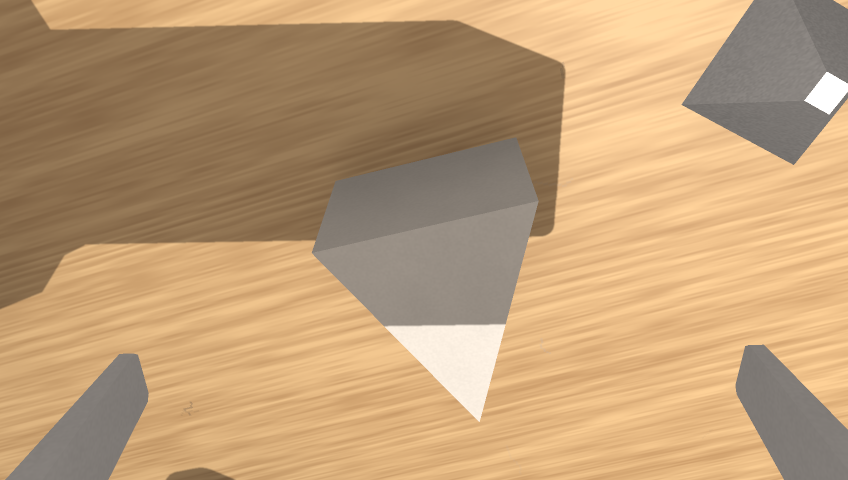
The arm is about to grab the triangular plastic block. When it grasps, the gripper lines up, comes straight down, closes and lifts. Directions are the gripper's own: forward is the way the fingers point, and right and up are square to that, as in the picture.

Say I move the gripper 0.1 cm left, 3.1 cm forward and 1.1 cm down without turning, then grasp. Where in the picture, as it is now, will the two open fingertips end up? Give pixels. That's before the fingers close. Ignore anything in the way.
(199, 324) and (668, 317)

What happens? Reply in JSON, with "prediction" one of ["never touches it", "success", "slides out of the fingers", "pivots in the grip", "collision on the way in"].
{"prediction": "never touches it"}

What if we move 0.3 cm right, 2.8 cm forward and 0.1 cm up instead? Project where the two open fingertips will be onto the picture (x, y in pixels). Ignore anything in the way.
(202, 287) and (699, 280)
